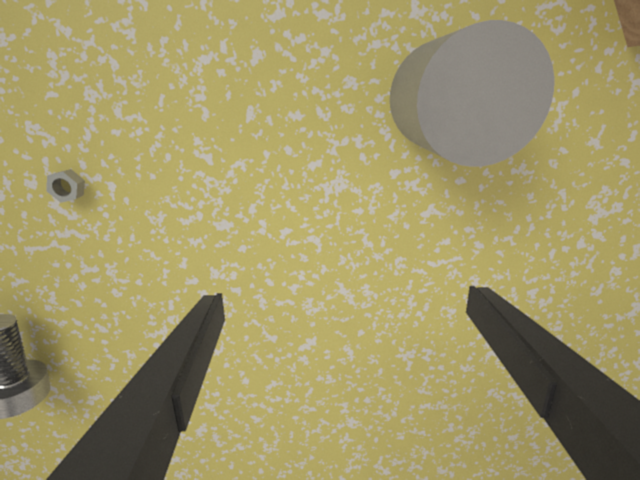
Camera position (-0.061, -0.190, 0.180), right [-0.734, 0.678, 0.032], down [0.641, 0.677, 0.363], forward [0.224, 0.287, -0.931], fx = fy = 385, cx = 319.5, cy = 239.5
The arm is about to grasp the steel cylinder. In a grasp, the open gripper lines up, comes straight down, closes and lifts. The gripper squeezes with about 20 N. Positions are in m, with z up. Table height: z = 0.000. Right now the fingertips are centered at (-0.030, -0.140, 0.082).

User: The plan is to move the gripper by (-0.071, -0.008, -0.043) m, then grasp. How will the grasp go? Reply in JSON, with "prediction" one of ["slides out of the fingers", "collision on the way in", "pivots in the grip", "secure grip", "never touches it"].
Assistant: {"prediction": "secure grip"}
